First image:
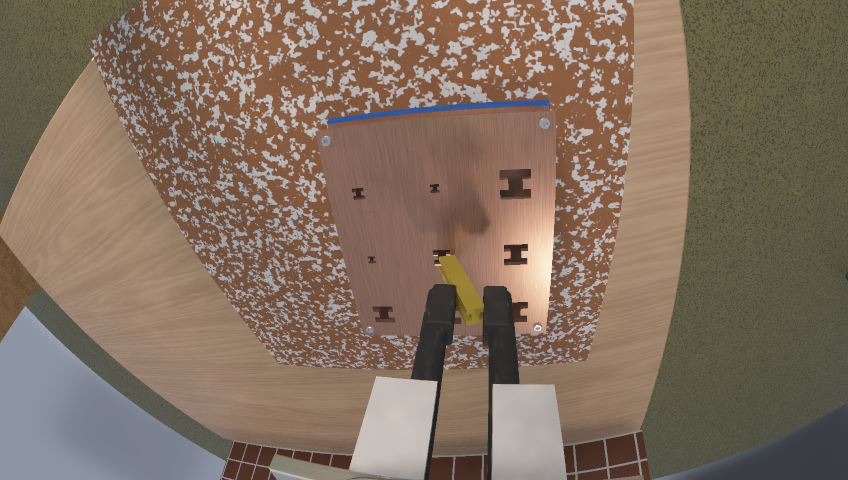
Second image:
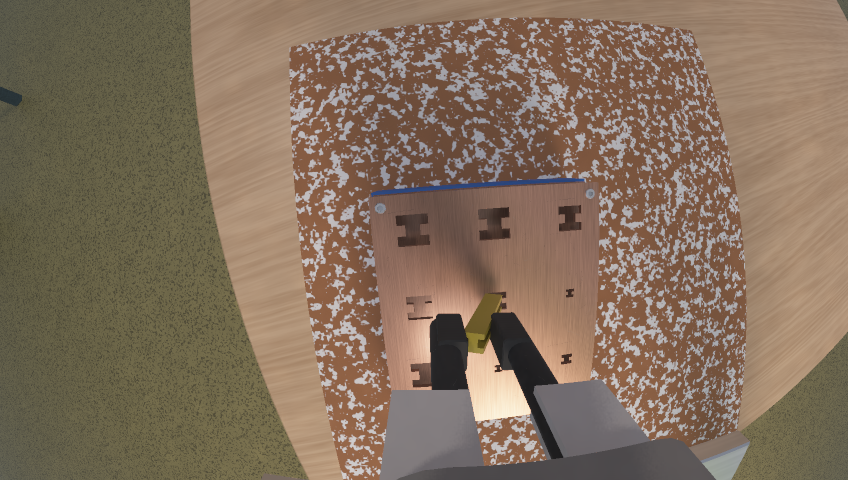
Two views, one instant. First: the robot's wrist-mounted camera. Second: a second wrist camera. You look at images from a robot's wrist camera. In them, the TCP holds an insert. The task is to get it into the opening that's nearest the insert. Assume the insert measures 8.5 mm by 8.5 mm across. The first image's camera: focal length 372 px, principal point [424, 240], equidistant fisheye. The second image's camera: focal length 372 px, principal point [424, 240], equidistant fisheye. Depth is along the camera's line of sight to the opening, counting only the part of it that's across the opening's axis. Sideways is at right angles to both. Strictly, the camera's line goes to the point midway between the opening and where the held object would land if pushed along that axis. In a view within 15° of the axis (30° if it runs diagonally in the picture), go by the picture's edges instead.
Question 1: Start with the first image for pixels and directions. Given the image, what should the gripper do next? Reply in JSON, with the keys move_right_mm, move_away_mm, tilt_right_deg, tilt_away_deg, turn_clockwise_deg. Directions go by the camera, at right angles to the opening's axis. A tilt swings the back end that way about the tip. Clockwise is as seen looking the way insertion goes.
{"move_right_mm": -2.9, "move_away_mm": -0.5, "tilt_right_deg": -19, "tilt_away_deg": 4, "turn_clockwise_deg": -5}
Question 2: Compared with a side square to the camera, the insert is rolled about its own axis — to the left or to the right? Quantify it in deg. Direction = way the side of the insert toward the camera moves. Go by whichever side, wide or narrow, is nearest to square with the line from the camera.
24° right
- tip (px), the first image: [446, 262]
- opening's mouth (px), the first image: [442, 257]
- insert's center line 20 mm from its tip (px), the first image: [457, 282]
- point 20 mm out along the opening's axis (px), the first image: [438, 278]
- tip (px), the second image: [493, 302]
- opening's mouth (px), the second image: [497, 301]
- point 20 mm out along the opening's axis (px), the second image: [505, 315]
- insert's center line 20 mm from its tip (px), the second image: [486, 317]
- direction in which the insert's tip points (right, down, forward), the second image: [0.34, -0.18, 0.92]
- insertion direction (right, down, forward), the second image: [0.00, -0.17, 0.98]
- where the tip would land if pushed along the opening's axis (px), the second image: [492, 299]
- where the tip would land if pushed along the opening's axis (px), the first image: [447, 259]
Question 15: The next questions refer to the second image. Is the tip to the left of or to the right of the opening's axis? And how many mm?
2.0 mm left
